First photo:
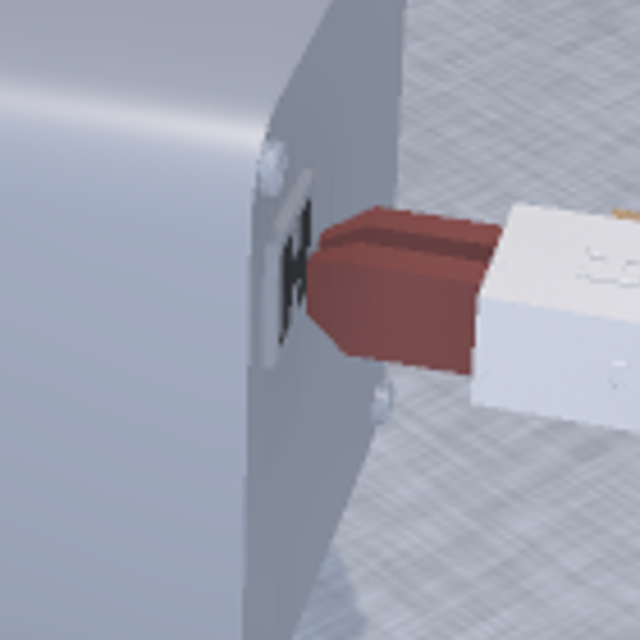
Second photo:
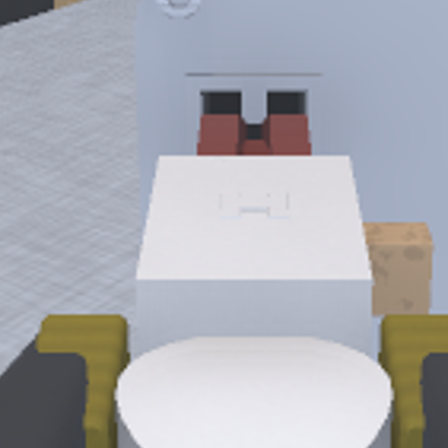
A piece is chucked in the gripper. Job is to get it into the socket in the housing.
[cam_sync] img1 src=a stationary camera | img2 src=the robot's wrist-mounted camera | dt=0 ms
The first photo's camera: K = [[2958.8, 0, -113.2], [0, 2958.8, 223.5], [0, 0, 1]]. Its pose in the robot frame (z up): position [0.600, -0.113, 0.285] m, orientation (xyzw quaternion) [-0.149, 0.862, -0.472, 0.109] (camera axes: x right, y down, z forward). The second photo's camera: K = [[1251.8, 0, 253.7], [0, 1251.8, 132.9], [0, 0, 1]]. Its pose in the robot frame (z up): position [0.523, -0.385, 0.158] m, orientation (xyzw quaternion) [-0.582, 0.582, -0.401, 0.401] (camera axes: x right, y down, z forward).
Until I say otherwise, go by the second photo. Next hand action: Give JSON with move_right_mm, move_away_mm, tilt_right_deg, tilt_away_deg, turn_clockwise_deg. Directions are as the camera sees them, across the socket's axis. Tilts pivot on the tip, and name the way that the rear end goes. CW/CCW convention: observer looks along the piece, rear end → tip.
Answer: {"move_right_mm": 0.0, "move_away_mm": 0.0, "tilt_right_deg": 0, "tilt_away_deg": 0, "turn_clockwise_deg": 0}
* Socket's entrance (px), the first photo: [295, 269]
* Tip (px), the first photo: [314, 272]
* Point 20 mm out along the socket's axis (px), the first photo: [474, 298]
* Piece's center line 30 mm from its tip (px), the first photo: [585, 316]
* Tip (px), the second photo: [254, 146]
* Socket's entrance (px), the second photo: [254, 140]
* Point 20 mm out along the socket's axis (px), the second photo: [254, 208]
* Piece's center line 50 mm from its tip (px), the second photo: [254, 367]
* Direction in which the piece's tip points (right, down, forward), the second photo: [0.00, -0.36, 0.93]
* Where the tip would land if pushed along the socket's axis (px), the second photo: [254, 140]
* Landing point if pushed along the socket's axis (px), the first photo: [295, 269]
